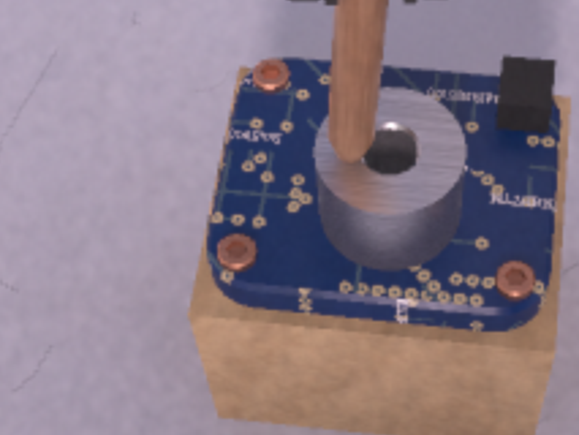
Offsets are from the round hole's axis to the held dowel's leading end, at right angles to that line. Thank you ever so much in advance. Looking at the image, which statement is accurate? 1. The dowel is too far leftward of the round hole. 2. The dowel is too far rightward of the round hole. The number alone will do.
1
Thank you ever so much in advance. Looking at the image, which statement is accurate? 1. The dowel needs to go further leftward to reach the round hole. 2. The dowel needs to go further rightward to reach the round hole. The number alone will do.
2
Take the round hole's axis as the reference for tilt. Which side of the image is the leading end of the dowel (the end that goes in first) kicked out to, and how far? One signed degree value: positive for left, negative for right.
4°
